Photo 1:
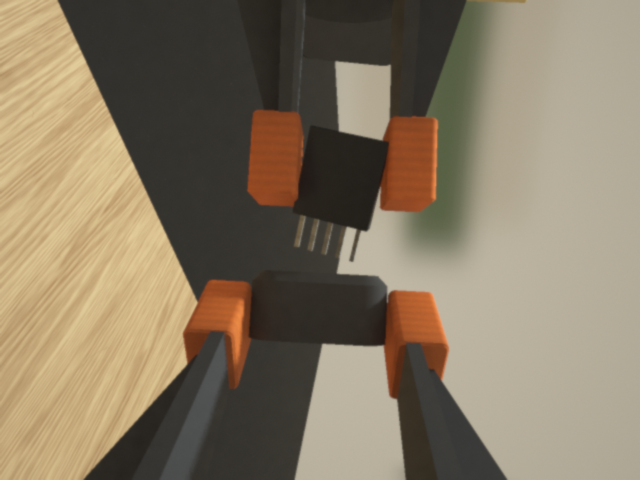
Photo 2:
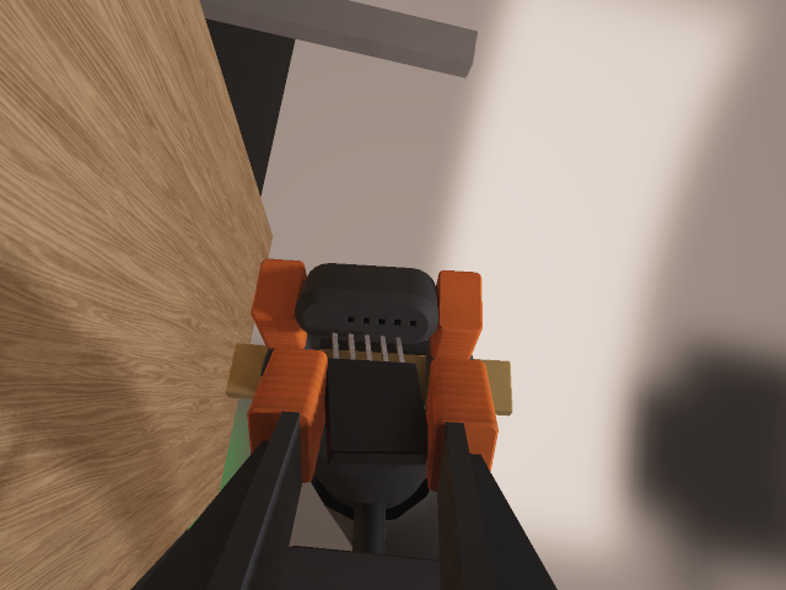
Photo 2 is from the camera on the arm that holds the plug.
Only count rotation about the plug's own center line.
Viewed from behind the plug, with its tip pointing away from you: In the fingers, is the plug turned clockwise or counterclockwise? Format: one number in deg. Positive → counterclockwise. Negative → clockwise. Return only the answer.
-12
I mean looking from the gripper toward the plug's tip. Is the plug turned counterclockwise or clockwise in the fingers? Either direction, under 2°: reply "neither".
Clockwise
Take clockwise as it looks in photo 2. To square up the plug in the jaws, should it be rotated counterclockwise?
Yes
